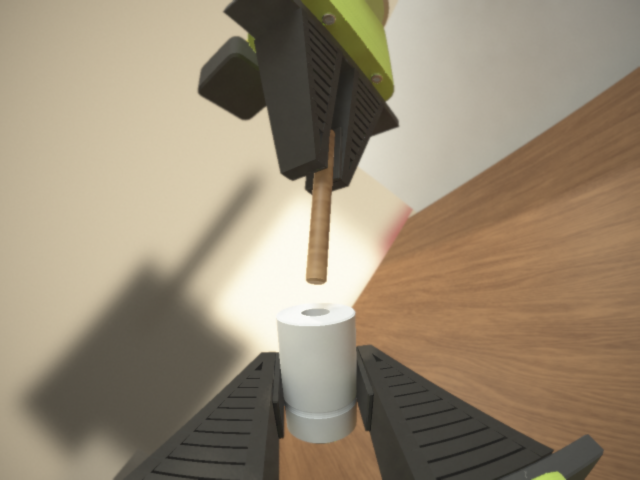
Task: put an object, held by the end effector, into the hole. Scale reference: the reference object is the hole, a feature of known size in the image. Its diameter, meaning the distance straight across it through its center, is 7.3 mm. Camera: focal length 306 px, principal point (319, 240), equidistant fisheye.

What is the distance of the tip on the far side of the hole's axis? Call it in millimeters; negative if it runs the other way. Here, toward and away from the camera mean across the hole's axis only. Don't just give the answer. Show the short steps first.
Tip at (315, 282), hole at (315, 312)
Gap along the axis ≈ 7.1 mm
Pushed straight in, it lands at (317, 310)
Its miss has a component of 1.8 px away from the camera
Scale that way ≈ 1.06 px/mm
Offset = 1.8 / 1.06 = 1.7 mm
Final answer: +1.7

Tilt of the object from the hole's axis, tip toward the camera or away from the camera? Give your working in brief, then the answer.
If it were straight, the object would be seen about 80° from end-on
It's seen about 103° from end-on
Its rear end leans 103 - 80 = 23° away from the camera, so its tip points toward the camera
Final answer: Toward

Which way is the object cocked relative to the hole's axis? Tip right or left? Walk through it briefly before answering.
Tip at (315, 282)
30 mm back along its center line: (323, 180)
If it were straight, that would be at (309, 162)
The difference has a component of 13.3 px right
At about 3.73 px/mm, that's 13.3 / 3.73 = 3.6 mm
Its rear end leans asin(3.6 / 30) = 7° that way, so its tip points left
Final answer: Left

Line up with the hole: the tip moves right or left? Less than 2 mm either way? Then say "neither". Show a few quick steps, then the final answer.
Tip at (315, 282), hole at (315, 312)
Gap along the axis ≈ 7.1 mm
Pushed straight in, it lands at (317, 310)
Its miss has a component of 2.0 px right
Scale that way ≈ 4.0 px/mm
Offset = 2.0 / 4.0 = 0.5 mm
Final answer: neither
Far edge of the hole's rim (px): (315, 308)
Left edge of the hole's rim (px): (300, 312)
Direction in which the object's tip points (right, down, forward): [-0.06, 0.93, -0.36]
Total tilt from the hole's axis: 24°
